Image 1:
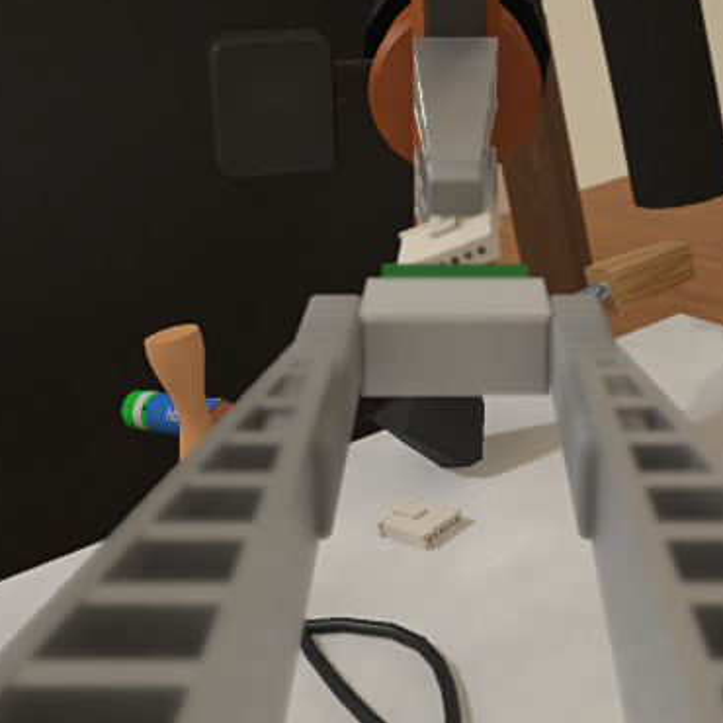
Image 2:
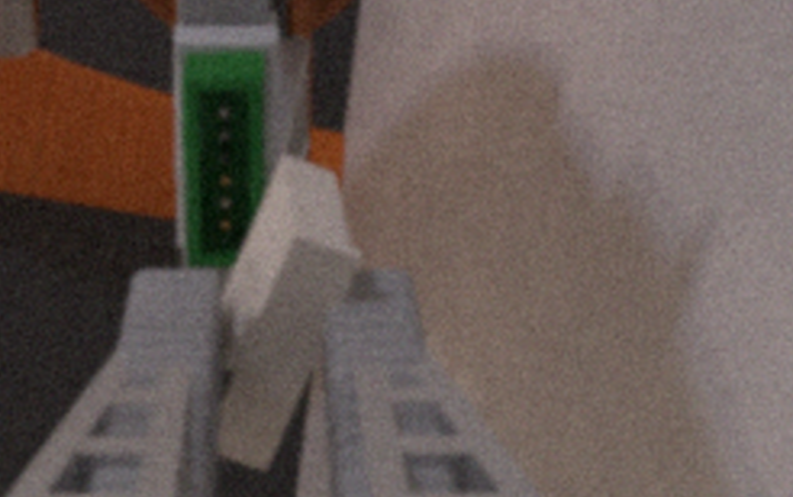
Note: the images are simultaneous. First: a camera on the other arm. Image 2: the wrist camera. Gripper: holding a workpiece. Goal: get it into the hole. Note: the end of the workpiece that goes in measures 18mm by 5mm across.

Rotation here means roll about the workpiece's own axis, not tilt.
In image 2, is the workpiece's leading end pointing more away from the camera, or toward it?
away
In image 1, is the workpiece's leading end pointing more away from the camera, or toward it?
toward
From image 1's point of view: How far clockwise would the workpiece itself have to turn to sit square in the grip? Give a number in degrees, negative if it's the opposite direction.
22
